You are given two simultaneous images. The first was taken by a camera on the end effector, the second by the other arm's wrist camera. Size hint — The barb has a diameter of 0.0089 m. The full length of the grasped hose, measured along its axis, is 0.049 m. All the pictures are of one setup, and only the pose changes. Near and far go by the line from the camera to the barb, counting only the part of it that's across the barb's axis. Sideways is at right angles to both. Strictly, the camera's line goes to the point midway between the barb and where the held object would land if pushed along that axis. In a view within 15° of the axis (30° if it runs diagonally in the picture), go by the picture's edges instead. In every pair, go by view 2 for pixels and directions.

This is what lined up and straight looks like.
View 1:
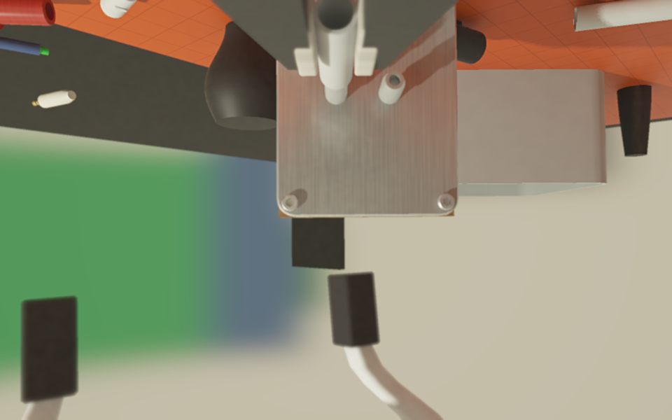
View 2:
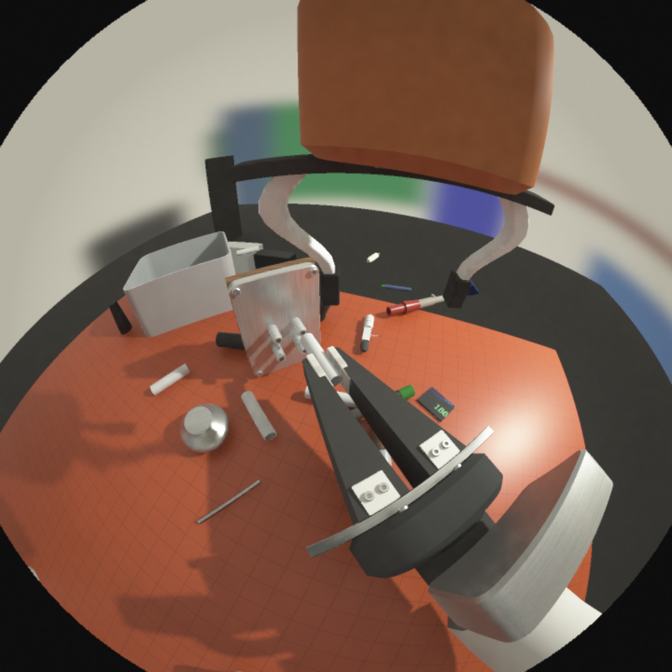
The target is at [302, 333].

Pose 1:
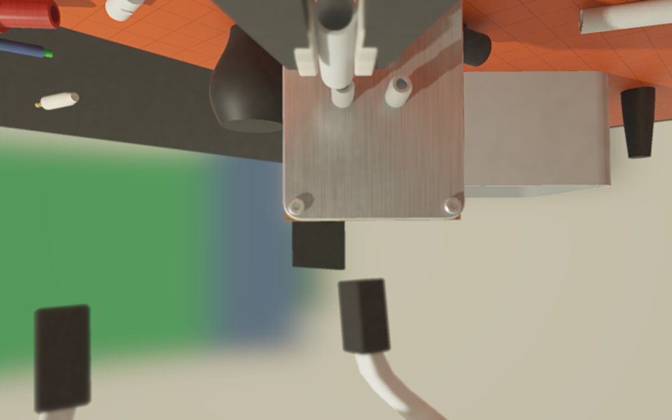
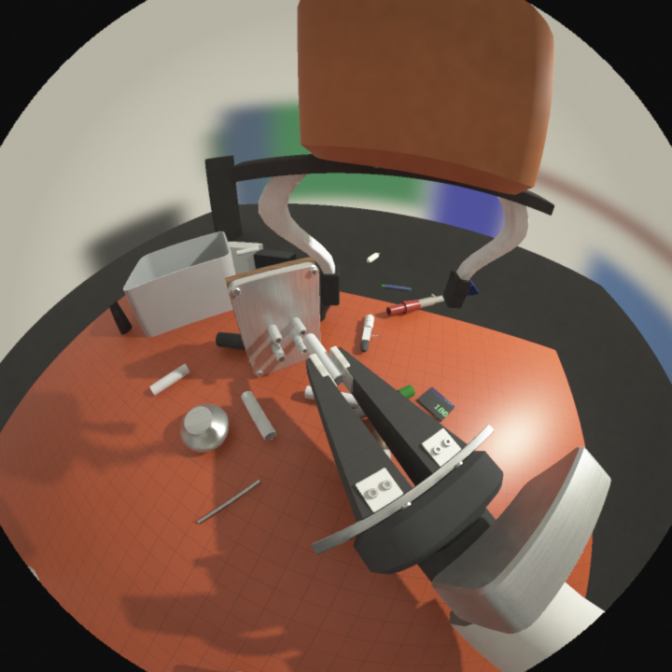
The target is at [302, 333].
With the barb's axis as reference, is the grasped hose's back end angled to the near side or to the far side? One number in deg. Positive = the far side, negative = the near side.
0

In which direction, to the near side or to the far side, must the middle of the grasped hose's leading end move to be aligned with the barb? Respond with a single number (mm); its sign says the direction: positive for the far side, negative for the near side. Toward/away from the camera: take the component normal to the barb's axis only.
-2.4
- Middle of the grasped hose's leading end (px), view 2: [308, 339]

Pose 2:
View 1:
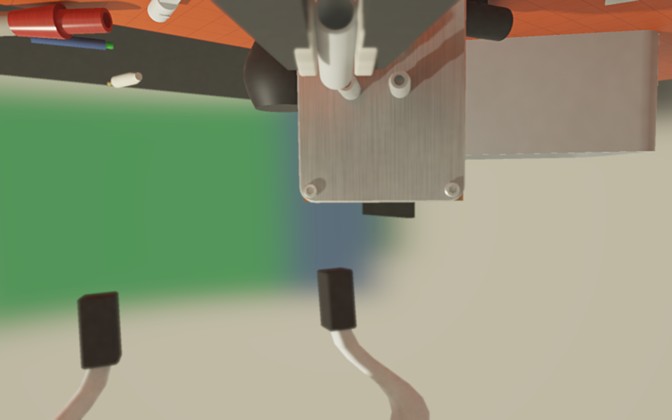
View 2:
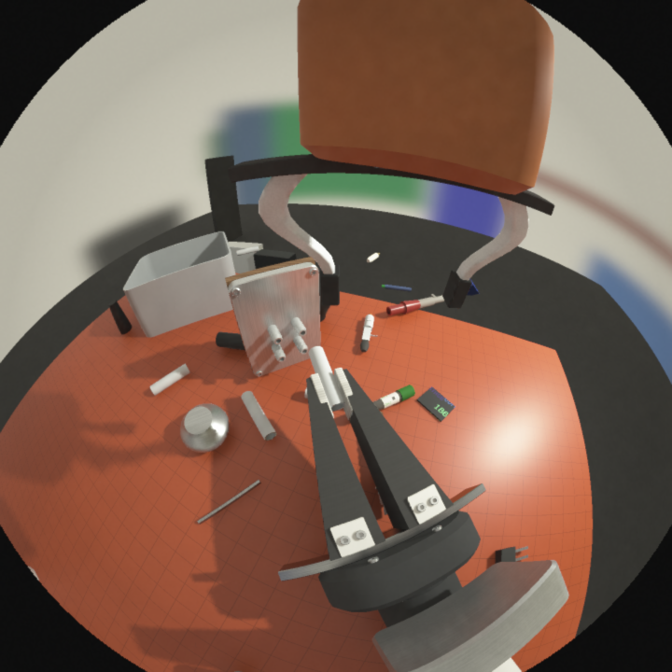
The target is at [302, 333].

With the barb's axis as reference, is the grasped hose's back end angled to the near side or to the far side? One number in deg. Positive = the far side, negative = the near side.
3

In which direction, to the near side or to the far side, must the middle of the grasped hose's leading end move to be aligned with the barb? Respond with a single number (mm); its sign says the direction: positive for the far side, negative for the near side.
1.6
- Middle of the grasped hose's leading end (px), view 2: [315, 351]

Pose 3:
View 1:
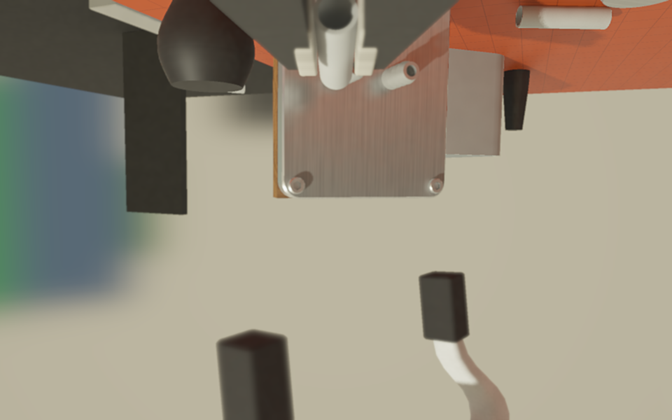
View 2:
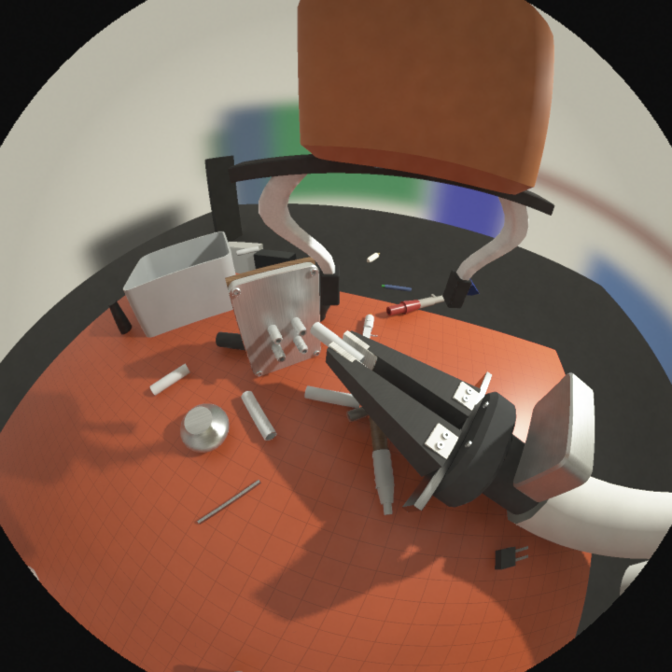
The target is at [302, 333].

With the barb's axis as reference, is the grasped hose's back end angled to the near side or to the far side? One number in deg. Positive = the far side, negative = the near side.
14
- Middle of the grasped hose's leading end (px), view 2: [314, 327]

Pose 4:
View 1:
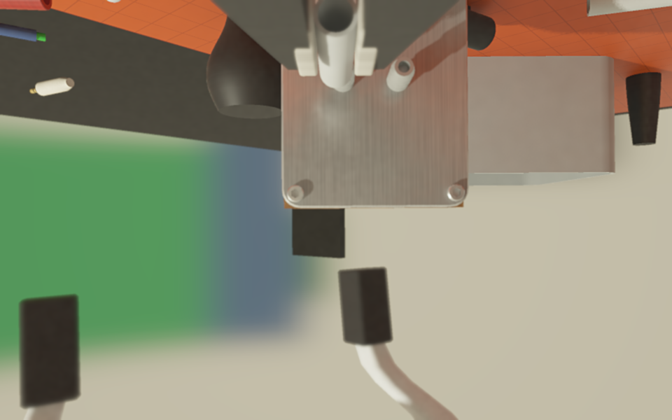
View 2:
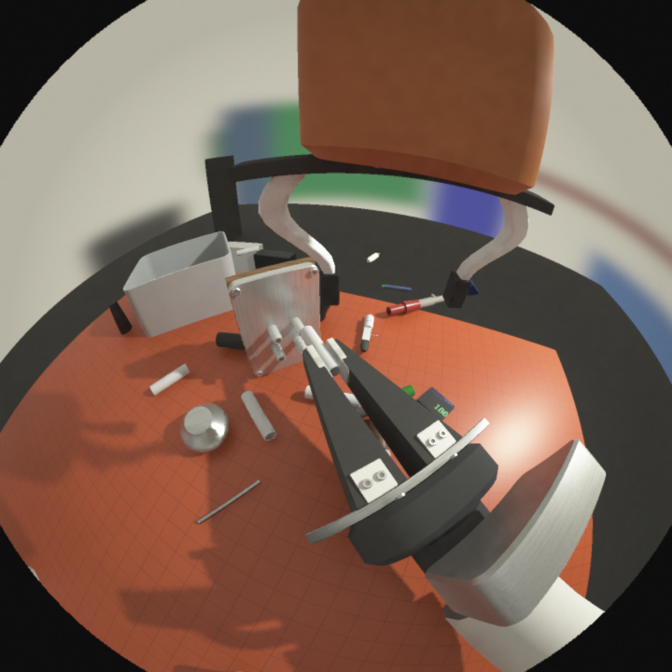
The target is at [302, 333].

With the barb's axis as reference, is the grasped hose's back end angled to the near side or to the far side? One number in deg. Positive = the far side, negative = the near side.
0

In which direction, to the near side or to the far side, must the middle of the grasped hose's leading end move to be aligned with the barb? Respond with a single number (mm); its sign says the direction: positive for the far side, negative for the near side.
1.1
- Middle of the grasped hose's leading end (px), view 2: [306, 331]

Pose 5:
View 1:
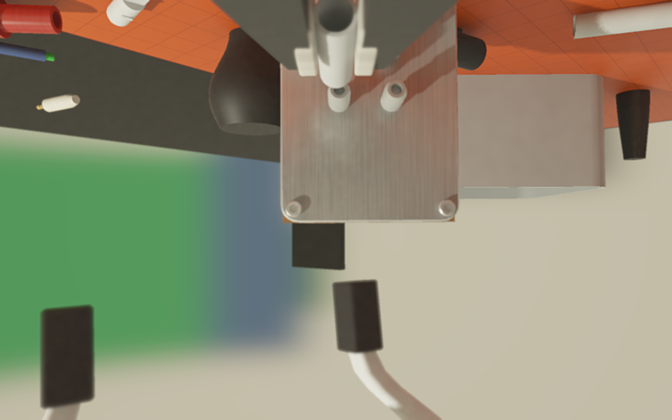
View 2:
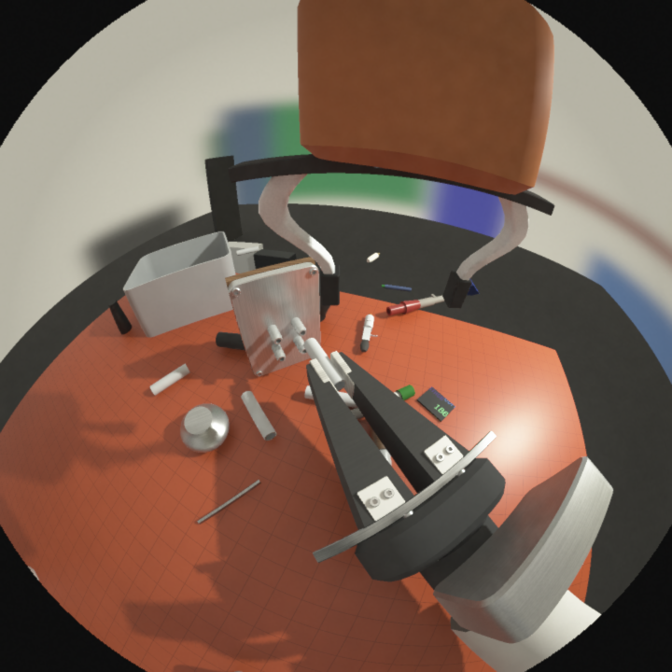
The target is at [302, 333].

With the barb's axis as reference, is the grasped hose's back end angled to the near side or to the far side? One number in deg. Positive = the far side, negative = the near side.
-1

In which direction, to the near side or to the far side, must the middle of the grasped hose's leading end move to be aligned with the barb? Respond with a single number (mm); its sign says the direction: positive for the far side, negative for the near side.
-3.1
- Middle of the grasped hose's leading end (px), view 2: [309, 343]
